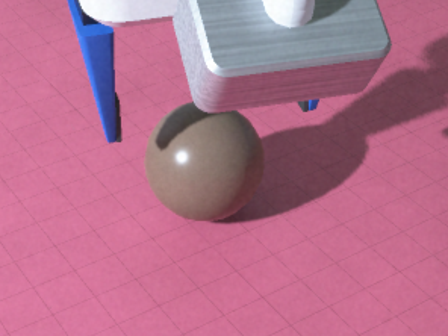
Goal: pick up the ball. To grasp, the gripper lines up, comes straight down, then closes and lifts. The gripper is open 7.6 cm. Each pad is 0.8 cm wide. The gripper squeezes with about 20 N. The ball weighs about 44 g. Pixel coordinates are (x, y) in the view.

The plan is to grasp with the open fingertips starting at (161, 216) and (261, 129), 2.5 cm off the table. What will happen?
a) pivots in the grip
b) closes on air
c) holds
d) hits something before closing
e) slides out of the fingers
c
